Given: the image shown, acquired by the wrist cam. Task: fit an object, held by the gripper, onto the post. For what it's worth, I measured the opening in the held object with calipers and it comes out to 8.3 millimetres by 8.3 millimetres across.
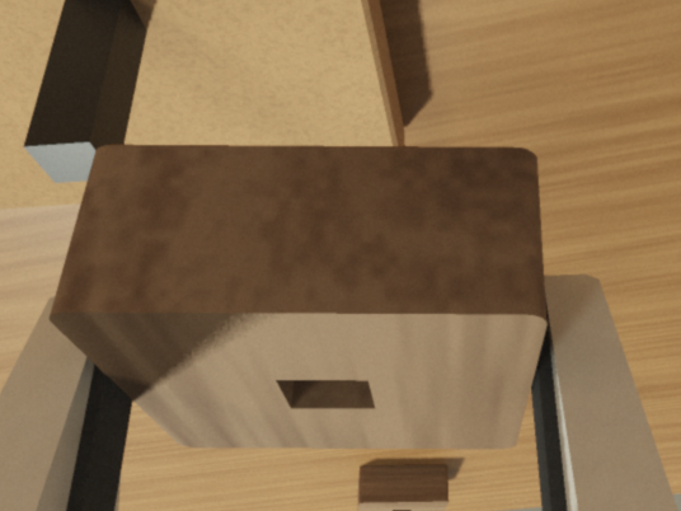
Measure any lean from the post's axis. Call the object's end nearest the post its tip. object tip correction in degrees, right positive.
-2
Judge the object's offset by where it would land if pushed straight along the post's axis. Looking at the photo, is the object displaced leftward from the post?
No
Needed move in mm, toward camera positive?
-11.5 mm
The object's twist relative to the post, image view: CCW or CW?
CW
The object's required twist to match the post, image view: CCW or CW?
CCW
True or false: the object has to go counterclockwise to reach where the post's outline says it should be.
True.
